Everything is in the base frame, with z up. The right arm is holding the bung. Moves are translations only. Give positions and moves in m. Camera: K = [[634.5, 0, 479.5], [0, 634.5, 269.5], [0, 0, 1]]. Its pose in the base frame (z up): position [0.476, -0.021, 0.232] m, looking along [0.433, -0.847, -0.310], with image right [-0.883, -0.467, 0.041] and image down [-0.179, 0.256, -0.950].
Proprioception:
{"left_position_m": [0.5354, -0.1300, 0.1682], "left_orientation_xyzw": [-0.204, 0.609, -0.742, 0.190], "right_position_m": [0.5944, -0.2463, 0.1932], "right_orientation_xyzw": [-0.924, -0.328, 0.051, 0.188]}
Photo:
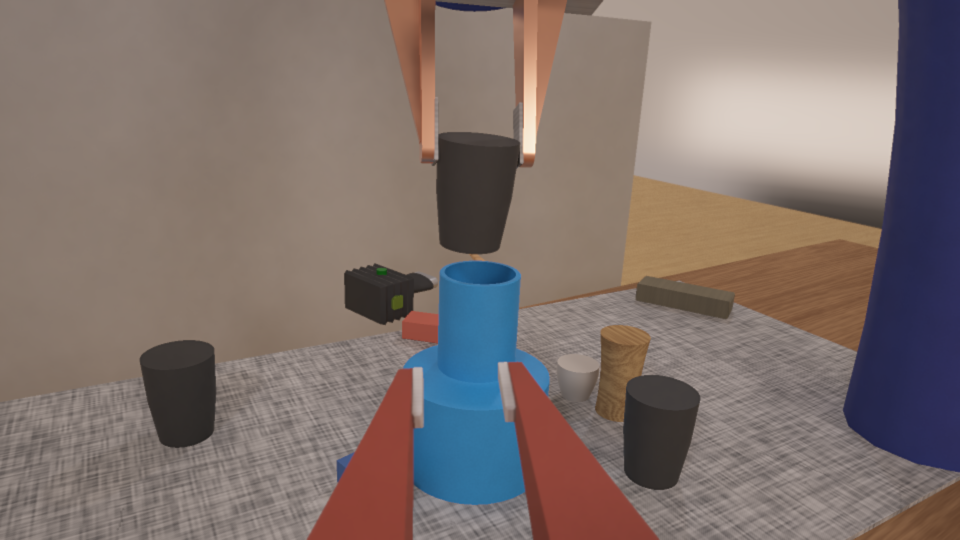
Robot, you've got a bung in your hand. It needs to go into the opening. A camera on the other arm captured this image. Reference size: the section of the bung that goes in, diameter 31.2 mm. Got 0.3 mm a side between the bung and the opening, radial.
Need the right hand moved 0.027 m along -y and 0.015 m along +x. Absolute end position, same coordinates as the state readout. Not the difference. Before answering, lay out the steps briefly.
Now at [0.5944, -0.2463, 0.1932]
Move by [0.0150, -0.0270, 0.0000]
x: 0.5944 + 0.0150 = 0.6094
y: -0.2463 - 0.0270 = -0.2733
z: 0.1932 + 0.0000 = 0.1932
Answer: [0.6094, -0.2733, 0.1932]
